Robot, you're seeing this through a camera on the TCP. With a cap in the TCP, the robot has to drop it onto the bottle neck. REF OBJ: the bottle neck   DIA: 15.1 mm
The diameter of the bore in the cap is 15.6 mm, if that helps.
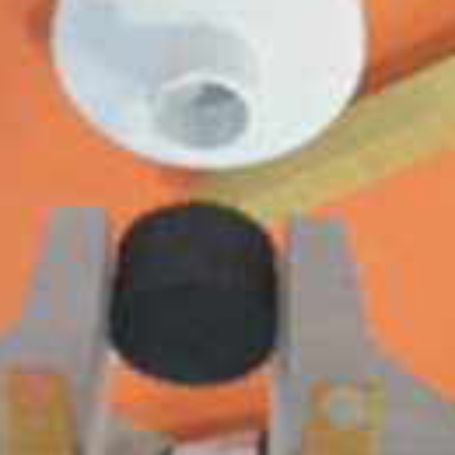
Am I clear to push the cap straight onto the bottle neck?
Yes. It's lined up and straight, so slide it straight on.
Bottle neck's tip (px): [204, 117]
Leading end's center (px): [197, 257]
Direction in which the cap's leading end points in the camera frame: [0.04, -0.78, 0.63]
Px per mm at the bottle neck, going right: 7.4
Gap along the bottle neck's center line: 25.4 mm
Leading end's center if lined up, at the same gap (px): [196, 258]
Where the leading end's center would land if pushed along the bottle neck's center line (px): [204, 116]
